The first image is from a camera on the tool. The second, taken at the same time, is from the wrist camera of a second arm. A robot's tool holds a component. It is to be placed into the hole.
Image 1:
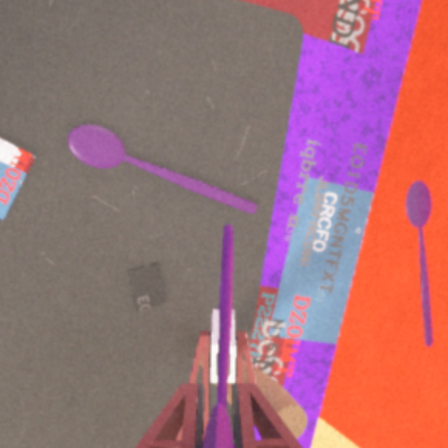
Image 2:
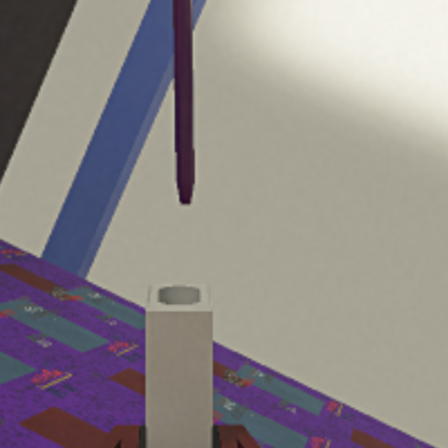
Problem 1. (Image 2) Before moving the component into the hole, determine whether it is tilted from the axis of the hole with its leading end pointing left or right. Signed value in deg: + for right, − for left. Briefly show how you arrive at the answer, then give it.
Leading end at x=185, y=201
30 mm back along its center line: x=182, y=25
If it were straight, that would be at x=185, y=25
The difference has a component of 3.0 px left
At about 5.98 px/mm, that's 3.0 / 5.98 = 0.5 mm
Its tail end leans asin(0.5 / 30) = 1° that way, so its leading end points right
Answer: 1
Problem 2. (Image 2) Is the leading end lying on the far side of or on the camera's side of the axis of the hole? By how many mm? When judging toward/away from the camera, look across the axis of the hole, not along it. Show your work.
Image 2: leading end at x=185, y=201, hole at x=179, y=295
Image 1: leading end at x=228, y=233, hole at x=223, y=364
Let g be the gap along the axis, d the offset away from image 2's camera, and s the offset to the right in image 2
s ≈ 0.9 mm
In image 2 it looks 16.1 mm out along the axis: 0.97 g + 0.22 d = 16.1
In image 1 it looks -41.2 mm out along the axis: 0.41 g - 0.91 d + 0.01 s = -41.2
Solving: g = 5.7 mm, d = 47.9 mm
Answer: 47.9 mm to the far side
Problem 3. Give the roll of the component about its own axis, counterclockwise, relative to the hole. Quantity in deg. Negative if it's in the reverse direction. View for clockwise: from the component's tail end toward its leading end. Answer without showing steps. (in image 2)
1
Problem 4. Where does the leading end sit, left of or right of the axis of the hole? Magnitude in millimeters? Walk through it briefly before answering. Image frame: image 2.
Leading end at x=185, y=201, hole at x=179, y=295
Gap along the axis ≈ 5.5 mm
Pushed straight in, it lands at x=185, y=233
Its miss has a component of 6.1 px right
Scale that way ≈ 6.63 px/mm
Offset = 6.1 / 6.63 = 0.9 mm
Answer: 0.9 mm right
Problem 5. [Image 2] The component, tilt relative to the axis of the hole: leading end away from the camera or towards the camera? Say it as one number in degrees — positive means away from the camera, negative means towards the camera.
4
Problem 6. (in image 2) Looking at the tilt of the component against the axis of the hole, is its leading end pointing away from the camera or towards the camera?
away
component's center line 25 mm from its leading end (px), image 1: x=227, y=260
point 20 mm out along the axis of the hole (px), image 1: x=223, y=391
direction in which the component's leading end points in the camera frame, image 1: [0.01, -0.33, 0.95]
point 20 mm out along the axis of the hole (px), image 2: x=179, y=139
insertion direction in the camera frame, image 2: [0.00, 0.99, 0.16]
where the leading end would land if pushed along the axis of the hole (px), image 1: x=228, y=229
